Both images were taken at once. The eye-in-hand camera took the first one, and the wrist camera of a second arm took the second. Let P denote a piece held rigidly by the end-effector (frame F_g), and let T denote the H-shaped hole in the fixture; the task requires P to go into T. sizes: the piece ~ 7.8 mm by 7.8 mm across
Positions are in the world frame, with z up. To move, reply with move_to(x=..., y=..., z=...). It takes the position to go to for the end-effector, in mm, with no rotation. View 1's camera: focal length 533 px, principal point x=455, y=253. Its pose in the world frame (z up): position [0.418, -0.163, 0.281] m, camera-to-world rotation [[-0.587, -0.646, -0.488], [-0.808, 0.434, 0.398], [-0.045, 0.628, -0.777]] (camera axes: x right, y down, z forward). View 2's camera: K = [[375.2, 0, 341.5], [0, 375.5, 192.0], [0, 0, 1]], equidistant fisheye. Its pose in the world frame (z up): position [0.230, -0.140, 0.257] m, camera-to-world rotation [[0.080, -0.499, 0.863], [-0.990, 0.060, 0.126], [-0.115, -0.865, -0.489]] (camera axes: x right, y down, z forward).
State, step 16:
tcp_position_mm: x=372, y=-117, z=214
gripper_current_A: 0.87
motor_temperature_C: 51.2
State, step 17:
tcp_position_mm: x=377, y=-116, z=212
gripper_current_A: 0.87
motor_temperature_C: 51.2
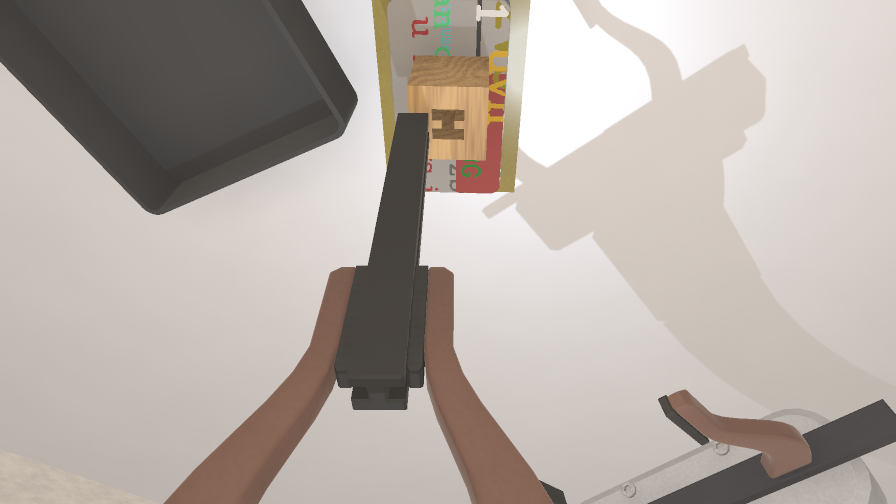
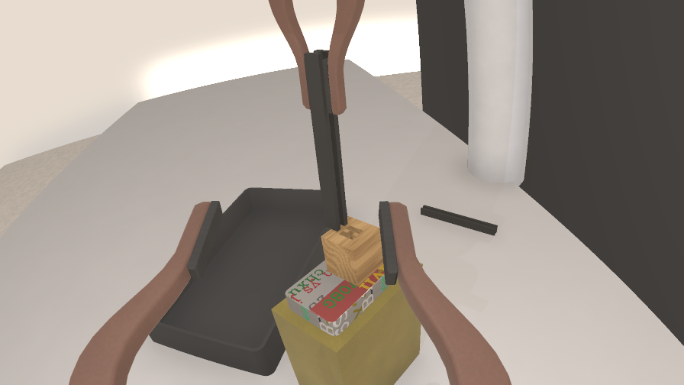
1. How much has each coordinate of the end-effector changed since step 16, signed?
x=5, y=1, z=-2
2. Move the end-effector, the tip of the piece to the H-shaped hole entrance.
move_to(x=372, y=-123, z=211)
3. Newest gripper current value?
0.87 A
